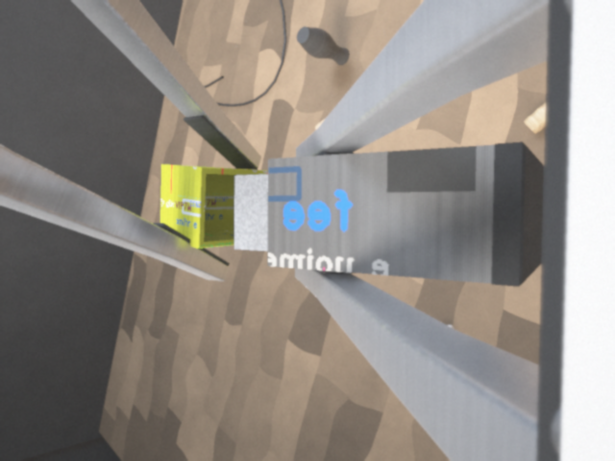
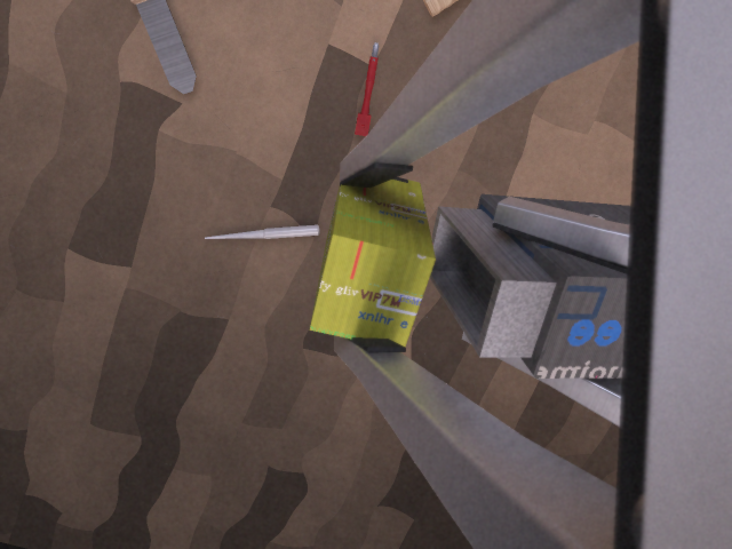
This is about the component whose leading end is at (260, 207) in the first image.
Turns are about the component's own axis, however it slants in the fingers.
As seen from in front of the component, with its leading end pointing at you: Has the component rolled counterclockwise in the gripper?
yes
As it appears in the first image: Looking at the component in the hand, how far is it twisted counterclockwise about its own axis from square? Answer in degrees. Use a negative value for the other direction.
27
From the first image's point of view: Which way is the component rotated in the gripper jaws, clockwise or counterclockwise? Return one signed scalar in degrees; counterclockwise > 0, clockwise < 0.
27
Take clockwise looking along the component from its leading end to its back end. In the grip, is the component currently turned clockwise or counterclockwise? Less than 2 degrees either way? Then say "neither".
counterclockwise
